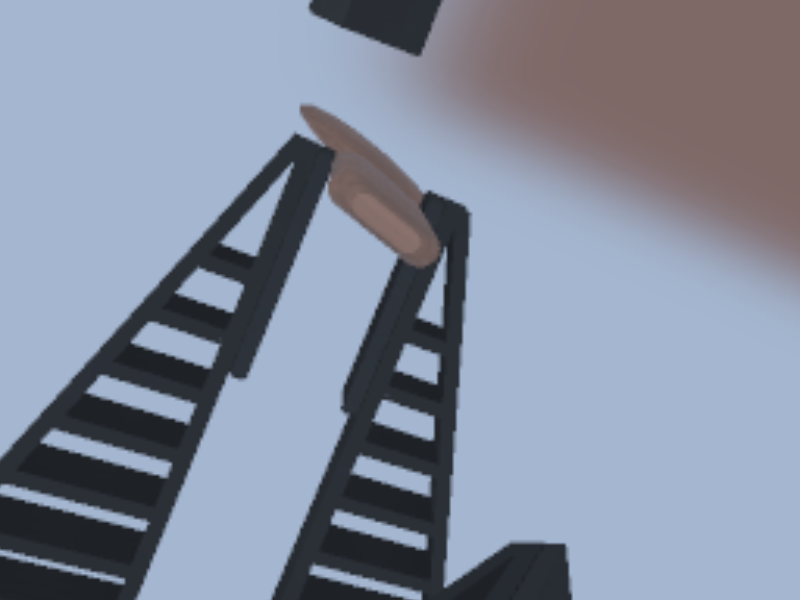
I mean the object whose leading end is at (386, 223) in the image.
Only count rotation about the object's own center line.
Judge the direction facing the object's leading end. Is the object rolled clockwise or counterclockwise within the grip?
clockwise
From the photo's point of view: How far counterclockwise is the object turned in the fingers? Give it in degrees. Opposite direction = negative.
-19
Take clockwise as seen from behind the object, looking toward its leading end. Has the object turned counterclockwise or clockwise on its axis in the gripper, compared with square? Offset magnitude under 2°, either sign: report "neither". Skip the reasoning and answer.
counterclockwise
